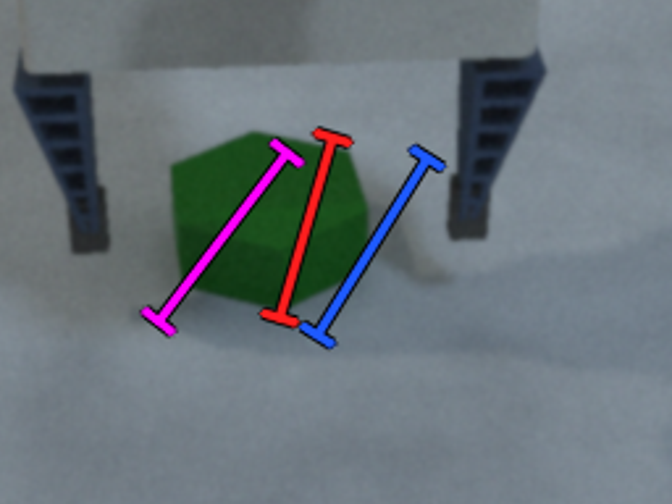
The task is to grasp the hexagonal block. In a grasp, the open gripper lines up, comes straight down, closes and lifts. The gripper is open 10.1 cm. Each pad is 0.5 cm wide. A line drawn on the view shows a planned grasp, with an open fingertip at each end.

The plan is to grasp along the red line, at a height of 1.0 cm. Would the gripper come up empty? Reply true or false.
false
